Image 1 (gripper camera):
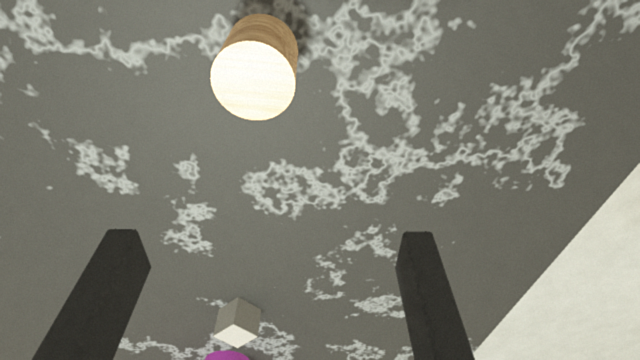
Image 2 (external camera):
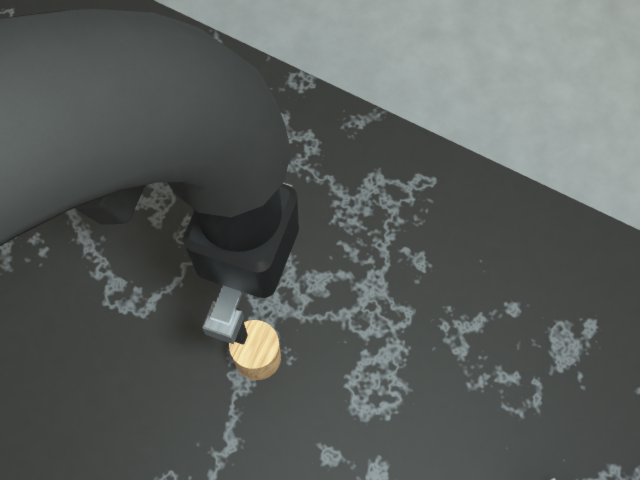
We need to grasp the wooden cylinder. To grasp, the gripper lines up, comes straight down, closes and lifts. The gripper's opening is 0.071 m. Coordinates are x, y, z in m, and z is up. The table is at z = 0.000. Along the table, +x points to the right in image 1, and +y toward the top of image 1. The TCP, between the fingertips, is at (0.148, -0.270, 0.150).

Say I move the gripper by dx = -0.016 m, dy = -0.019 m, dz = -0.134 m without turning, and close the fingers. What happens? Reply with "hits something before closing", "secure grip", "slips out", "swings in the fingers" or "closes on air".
slips out

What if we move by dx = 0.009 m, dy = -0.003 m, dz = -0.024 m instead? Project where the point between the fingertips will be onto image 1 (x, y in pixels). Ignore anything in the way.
(307, 199)

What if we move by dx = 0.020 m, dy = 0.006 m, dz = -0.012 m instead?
(342, 203)

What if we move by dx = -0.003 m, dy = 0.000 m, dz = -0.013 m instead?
(266, 215)

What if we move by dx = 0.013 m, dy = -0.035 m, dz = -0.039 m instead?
(319, 233)

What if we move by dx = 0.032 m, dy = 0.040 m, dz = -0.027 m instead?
(385, 72)

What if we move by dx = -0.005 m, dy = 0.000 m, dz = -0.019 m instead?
(261, 201)

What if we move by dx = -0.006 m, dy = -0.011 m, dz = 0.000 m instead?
(255, 270)
